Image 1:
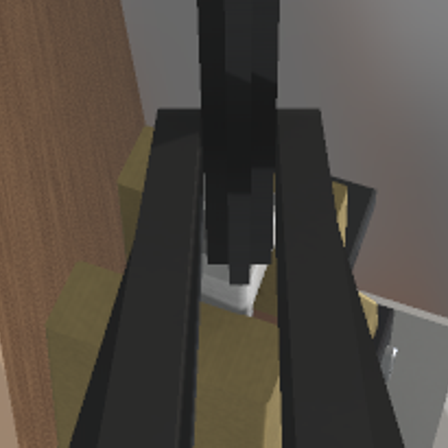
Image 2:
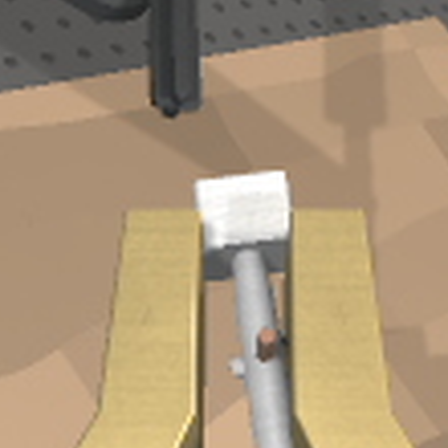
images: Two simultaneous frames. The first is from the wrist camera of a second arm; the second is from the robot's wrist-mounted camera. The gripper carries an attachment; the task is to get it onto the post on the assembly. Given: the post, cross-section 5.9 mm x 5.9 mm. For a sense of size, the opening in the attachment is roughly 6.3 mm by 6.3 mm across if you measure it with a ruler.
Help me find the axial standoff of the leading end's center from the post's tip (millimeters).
9
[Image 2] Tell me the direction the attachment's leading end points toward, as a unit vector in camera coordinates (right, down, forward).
[-0.13, -0.94, 0.32]
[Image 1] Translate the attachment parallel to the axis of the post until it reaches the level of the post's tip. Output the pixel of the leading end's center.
[211, 178]
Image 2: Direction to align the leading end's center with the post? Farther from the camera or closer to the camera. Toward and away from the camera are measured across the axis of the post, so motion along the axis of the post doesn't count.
closer
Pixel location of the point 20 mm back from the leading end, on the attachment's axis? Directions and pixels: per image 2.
[261, 350]
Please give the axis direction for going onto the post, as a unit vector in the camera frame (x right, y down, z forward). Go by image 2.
[-0.05, -0.93, 0.35]
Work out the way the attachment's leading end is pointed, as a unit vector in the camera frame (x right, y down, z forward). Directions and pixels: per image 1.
[0.00, -0.59, -0.81]
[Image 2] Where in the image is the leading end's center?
[238, 194]
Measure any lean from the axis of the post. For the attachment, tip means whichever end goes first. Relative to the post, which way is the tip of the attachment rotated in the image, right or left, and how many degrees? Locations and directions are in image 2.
Left, 5 degrees
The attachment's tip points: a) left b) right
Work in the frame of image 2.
a
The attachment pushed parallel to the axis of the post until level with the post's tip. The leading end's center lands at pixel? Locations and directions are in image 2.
[235, 130]
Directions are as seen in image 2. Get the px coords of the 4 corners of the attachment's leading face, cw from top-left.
[192, 179], [284, 168], [281, 208], [196, 218]
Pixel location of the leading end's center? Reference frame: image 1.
[212, 224]
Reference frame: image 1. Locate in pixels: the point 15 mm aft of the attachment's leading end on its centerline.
[215, 282]
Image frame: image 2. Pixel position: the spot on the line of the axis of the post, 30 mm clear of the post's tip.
[183, 346]
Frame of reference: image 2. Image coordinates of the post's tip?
[175, 109]
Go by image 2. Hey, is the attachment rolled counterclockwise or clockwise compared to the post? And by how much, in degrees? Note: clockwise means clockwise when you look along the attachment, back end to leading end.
20° counterclockwise
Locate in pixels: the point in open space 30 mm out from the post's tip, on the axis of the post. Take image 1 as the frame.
[240, 394]
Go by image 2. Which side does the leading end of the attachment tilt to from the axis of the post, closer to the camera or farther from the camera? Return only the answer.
closer
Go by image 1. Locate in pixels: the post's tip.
[239, 259]
